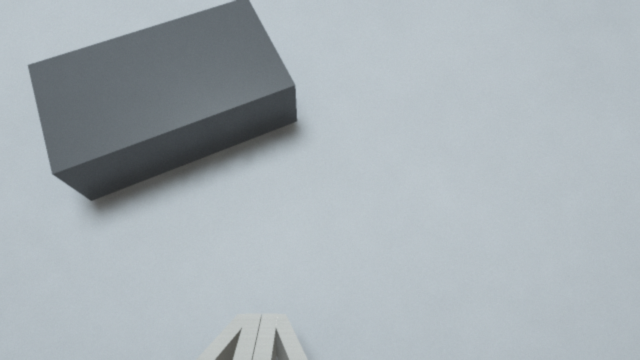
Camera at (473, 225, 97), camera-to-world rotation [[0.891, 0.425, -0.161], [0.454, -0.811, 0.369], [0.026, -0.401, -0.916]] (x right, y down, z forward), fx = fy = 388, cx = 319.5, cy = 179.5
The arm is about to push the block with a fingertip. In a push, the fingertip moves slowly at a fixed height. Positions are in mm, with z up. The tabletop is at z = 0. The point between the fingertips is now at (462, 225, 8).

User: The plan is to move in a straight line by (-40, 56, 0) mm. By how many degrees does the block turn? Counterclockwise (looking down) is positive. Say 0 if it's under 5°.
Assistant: 32

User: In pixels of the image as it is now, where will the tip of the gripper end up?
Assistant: (240, 71)

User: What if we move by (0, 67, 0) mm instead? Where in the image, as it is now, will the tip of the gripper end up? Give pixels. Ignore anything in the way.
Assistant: (385, 96)

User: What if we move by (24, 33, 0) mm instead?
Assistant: (421, 241)

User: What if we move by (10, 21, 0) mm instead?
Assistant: (346, 258)
